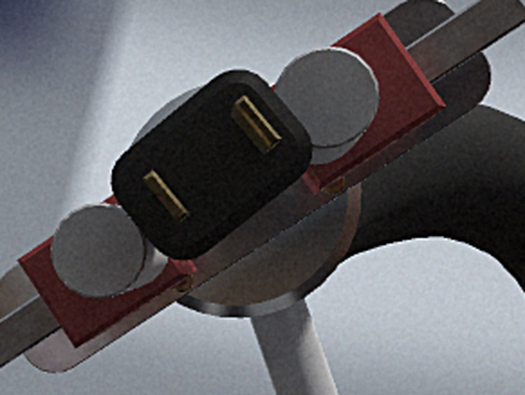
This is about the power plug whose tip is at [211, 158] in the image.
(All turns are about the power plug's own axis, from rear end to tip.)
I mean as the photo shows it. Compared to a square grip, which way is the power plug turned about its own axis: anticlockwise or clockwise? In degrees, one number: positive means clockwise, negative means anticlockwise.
-5.4

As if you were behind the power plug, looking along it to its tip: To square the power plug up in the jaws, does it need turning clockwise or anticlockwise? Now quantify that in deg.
anticlockwise, 5.4°

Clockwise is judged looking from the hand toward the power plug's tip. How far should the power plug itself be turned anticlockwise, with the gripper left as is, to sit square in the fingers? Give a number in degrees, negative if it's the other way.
5.4
